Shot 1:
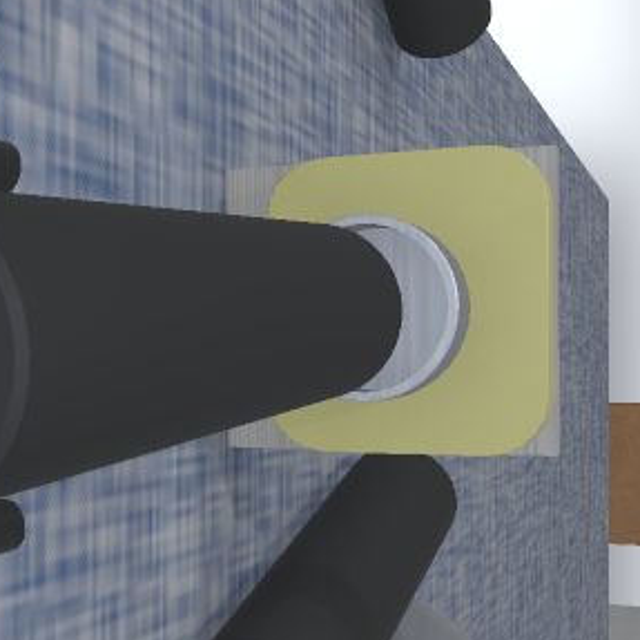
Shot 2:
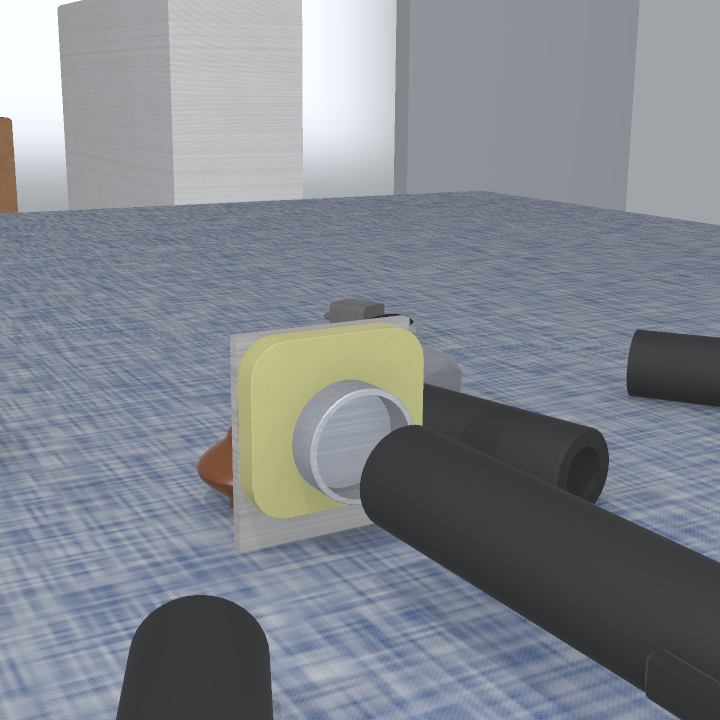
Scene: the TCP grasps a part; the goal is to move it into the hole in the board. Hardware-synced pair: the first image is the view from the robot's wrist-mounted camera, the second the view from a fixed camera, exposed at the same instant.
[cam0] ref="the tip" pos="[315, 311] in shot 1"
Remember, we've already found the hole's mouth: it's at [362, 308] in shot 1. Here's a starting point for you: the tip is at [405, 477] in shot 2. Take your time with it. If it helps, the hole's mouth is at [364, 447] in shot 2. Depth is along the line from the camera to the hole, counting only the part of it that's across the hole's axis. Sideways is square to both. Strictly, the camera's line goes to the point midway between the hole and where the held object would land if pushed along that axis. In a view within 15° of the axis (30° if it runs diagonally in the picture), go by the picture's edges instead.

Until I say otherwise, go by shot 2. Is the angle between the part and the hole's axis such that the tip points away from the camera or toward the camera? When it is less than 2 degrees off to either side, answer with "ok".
Toward
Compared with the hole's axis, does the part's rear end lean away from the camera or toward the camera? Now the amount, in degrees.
Away, 3.0 degrees
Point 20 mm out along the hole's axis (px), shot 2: [398, 466]
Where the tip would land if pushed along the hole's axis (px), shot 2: [367, 456]
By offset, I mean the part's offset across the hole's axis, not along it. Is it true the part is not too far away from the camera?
No
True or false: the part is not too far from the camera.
False
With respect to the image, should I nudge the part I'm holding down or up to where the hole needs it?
up
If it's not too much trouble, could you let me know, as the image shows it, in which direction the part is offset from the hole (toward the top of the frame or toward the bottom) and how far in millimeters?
Toward the bottom of the frame, 2.0 mm
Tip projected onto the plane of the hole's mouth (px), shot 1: [347, 313]
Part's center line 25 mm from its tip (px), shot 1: [270, 316]
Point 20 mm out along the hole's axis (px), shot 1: [335, 305]
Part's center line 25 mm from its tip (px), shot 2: [457, 505]
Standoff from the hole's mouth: 22.7 mm
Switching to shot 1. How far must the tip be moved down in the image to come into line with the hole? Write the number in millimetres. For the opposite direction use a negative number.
-1.4
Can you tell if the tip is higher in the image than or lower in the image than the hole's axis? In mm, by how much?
Lower, 1.4 mm
